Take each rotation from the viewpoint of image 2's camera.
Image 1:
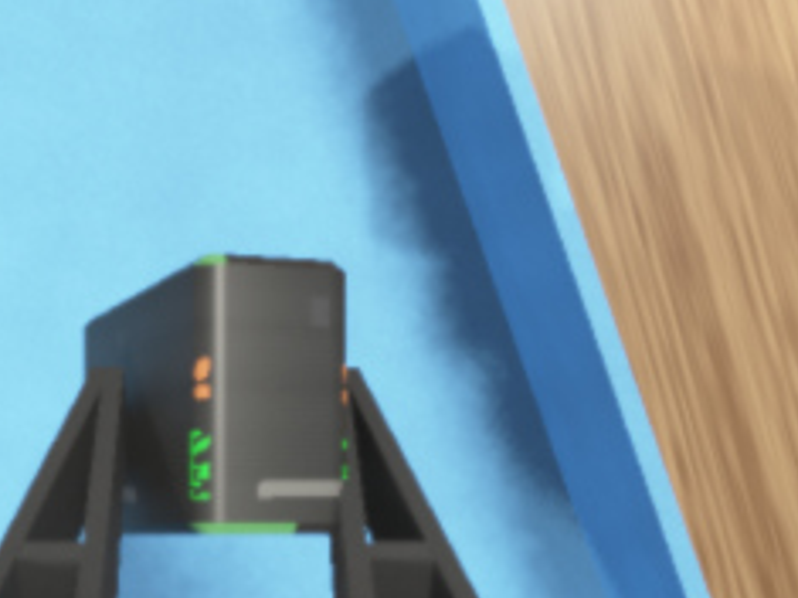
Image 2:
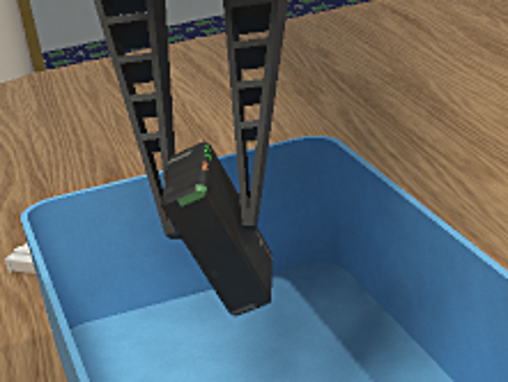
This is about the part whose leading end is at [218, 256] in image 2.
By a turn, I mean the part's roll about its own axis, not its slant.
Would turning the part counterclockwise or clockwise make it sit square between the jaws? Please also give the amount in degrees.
clockwise, 19°
